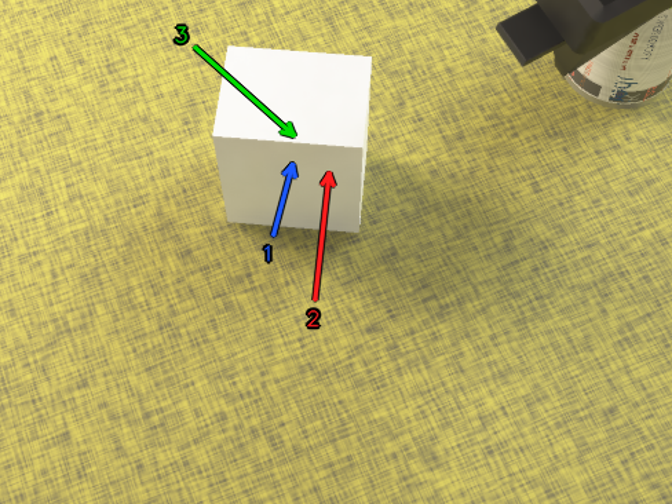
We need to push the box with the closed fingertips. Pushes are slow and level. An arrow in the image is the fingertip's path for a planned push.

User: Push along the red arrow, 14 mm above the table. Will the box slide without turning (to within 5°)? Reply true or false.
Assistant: false
